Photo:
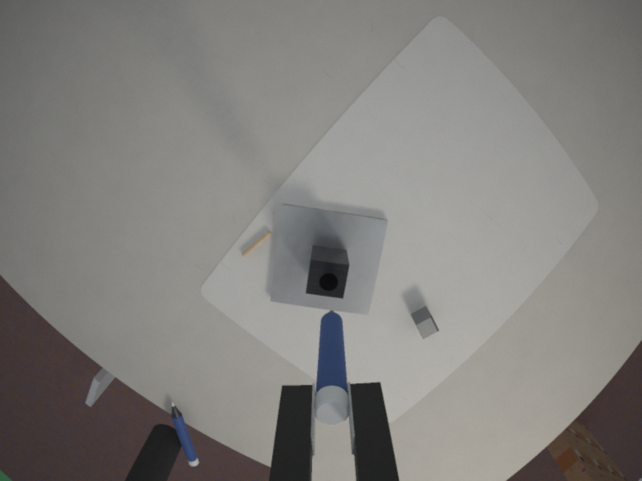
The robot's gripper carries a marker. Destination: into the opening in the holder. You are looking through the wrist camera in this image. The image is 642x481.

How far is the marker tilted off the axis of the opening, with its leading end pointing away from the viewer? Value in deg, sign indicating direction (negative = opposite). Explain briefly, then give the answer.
Leading end at [331, 310]
50 mm back along its center line: [331, 340]
If it were straight, that would be at [332, 346]
The difference has a component of 5.5 px toward the viewer
At about 1.36 px/mm, that's 5.5 / 1.36 = 4.0 mm
Its back end leans asin(4.0 / 50) = 5° that way, so its leading end points away from the viewer
Answer: 5
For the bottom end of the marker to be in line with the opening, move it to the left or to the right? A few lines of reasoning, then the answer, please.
Leading end at [331, 310], opening at [328, 282]
Gap along the axis ≈ 26.8 mm
Pushed straight in, it lands at [331, 295]
Its miss has a component of 2.2 px to the right
Scale that way ≈ 1.23 px/mm
Offset = 2.2 / 1.23 = 1.8 mm
Answer: Left
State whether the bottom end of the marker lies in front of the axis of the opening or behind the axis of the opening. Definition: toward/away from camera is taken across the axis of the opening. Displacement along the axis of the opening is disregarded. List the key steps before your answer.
Leading end at [331, 310], opening at [328, 282]
Gap along the axis ≈ 26.8 mm
Pushed straight in, it lands at [331, 295]
Its miss has a component of 13.7 px away from the viewer
Scale that way ≈ 1.13 px/mm
Offset = 13.7 / 1.13 = 12.1 mm
Answer: Behind
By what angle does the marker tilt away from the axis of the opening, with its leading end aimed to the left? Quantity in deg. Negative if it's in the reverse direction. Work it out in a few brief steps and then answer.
Leading end at [331, 310]
50 mm back along its center line: [331, 340]
If it were straight, that would be at [332, 346]
The difference has a component of 0.7 px to the left
At about 1.63 px/mm, that's 0.7 / 1.63 = 0.4 mm
Its back end leans asin(0.4 / 50) = 0° that way
Answer: 0
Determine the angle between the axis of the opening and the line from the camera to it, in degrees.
22
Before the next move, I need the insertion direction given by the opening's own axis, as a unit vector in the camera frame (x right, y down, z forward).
[0.02, -0.26, 0.97]
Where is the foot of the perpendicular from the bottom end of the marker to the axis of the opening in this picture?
[328, 295]
